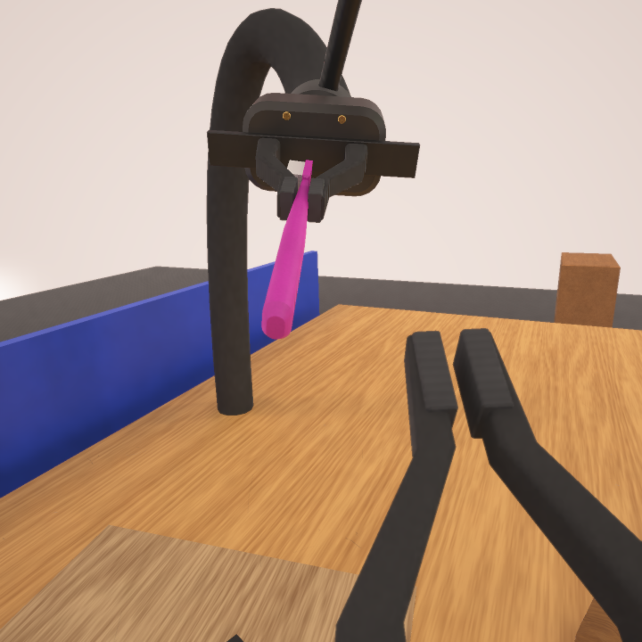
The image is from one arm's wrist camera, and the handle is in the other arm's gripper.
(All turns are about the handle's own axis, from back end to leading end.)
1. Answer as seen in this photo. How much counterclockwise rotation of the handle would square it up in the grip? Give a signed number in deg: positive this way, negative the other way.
4
